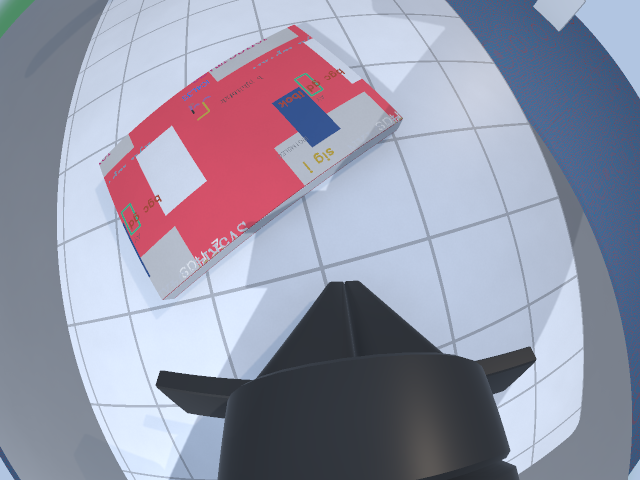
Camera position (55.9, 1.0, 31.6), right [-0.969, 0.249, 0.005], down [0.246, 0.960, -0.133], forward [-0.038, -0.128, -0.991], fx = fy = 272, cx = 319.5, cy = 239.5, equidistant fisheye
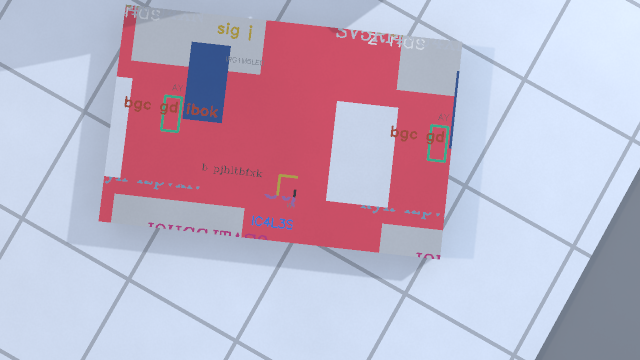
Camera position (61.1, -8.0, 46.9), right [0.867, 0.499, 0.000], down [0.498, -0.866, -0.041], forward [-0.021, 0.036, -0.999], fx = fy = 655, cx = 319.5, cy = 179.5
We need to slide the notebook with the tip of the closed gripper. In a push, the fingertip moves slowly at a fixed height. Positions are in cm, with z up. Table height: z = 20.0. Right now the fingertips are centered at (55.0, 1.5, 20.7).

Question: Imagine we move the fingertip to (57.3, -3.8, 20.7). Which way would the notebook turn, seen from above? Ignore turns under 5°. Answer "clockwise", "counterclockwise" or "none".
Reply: none

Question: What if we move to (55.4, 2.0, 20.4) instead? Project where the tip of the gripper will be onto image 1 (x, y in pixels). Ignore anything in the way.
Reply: (337, 297)
